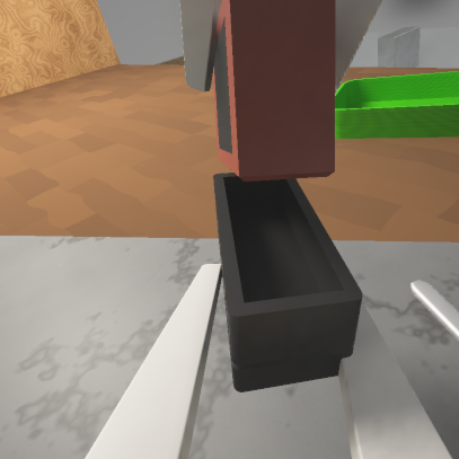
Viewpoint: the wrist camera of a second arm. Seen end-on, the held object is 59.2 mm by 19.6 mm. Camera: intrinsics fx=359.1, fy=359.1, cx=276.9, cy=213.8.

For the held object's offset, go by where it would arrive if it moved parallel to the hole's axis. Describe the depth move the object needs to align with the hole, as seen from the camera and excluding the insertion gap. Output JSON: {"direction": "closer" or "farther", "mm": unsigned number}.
{"direction": "closer", "mm": 10.3}

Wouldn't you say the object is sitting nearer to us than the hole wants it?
No

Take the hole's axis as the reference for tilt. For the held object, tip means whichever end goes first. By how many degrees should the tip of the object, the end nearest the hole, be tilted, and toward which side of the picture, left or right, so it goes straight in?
2° to the left

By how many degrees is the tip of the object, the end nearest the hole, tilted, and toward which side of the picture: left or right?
2° to the right

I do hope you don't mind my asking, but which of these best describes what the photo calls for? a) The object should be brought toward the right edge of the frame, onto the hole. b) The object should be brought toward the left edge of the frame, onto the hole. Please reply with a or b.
a

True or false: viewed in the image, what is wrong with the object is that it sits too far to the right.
False

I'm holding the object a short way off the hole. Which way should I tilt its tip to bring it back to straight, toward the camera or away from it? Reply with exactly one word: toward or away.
away

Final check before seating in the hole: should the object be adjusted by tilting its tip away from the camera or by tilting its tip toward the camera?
It should be adjusted by tilting its tip 17° away from the camera.

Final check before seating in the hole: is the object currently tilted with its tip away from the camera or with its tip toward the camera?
It is tilted with its tip 17° toward the camera.
